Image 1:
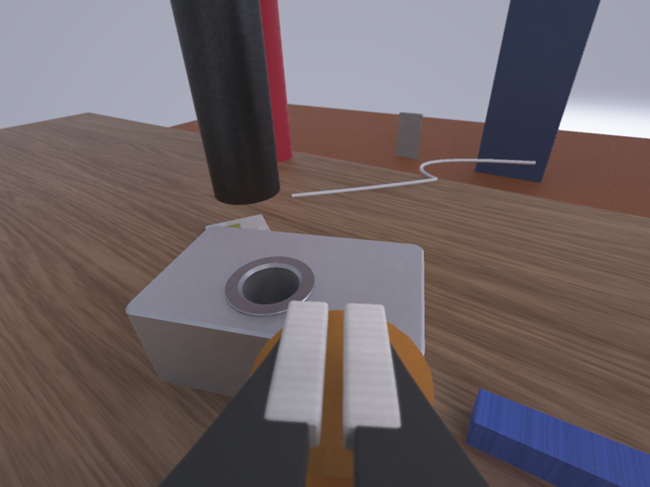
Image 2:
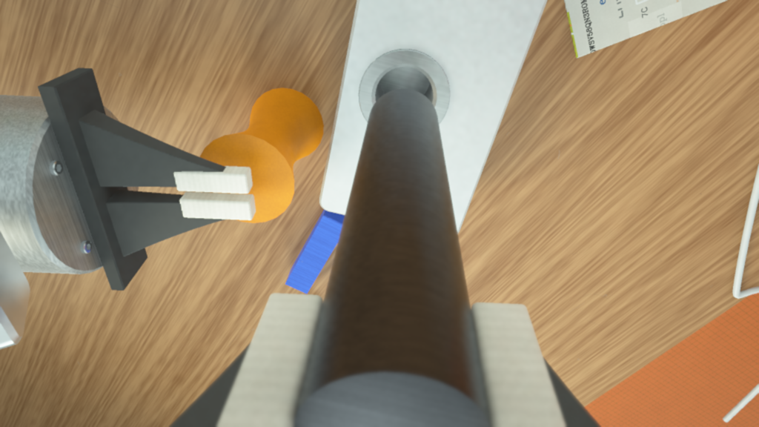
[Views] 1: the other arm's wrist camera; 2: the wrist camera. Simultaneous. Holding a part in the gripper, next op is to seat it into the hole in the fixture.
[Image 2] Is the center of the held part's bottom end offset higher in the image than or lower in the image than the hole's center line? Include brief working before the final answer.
Tip at (403, 123), hole at (404, 97)
Gap along the axis ≈ 44.1 mm
Pushed straight in, it lands at (404, 91)
Its miss has a component of 6.1 px toward the top of the picture
Scale that way ≈ 2.3 px/mm
Offset = 6.1 / 2.3 = 2.7 mm
=> higher

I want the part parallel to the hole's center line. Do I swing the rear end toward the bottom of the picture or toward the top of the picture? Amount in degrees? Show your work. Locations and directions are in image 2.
Tip at (403, 123)
50 mm back along its center line: (400, 188)
If it were straight, that would be at (400, 185)
The difference has a component of 2.1 px toward the bottom of the picture
At about 3.56 px/mm, that's 2.1 / 3.56 = 0.6 mm
Its rear end leans asin(0.6 / 50) = 1° that way, so its tip points toward the top of the picture
=> 1° up

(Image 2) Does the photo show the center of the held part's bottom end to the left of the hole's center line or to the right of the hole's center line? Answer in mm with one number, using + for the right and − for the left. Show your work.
Tip at (403, 123), hole at (404, 97)
Gap along the axis ≈ 44.1 mm
Pushed straight in, it lands at (404, 91)
Its miss has a component of 0.1 px to the right
Scale that way ≈ 2.3 px/mm
Offset = 0.1 / 2.3 = 0.0 mm
=> 0.0

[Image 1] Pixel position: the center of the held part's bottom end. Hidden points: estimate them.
(247, 190)

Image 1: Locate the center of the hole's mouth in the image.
(270, 281)

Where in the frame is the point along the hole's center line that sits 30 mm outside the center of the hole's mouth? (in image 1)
(260, 223)

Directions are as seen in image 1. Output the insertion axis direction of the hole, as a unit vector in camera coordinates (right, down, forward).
[0.04, 0.84, 0.53]

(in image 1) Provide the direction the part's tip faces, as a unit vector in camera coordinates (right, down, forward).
[0.03, 0.84, 0.53]

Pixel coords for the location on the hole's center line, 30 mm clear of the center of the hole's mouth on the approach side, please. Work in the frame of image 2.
(403, 118)

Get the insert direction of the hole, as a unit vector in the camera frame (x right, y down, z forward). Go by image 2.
[0.06, -0.49, 0.87]

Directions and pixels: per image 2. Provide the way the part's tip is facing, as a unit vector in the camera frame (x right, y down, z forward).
[0.06, -0.50, 0.87]

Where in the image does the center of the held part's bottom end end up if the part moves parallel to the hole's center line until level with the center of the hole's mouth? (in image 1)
(264, 282)

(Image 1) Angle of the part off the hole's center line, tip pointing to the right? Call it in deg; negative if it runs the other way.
-1
